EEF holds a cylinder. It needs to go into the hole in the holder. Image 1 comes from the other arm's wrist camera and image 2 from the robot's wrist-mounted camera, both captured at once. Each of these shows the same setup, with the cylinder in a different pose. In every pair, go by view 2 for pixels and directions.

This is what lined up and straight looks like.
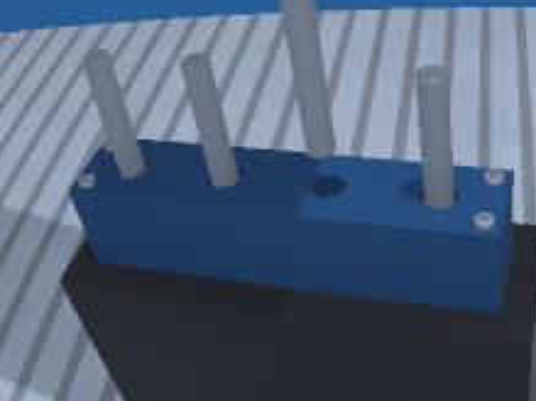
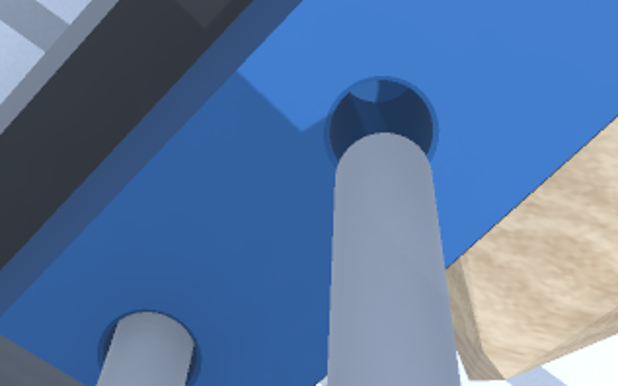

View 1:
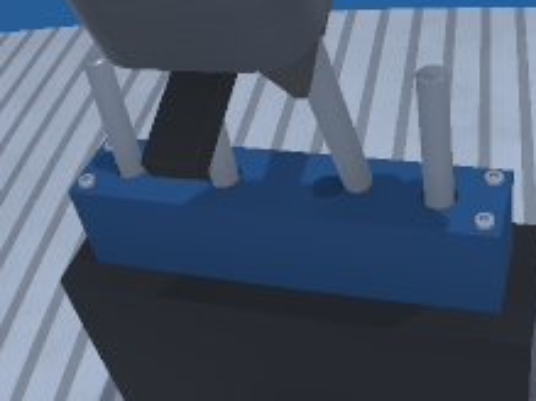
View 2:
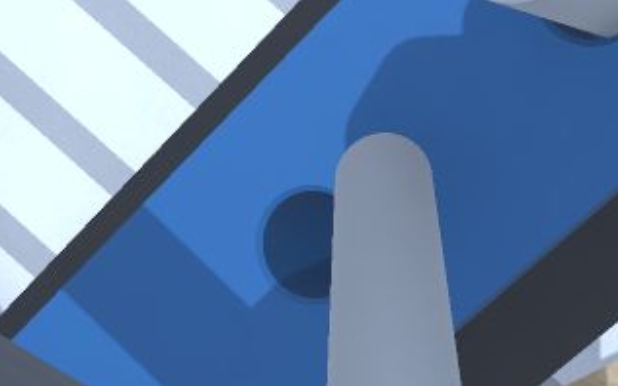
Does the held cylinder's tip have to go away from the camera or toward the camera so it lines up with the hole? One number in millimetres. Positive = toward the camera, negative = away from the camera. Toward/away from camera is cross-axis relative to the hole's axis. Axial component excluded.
-10.0
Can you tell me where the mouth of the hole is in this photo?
(311, 245)
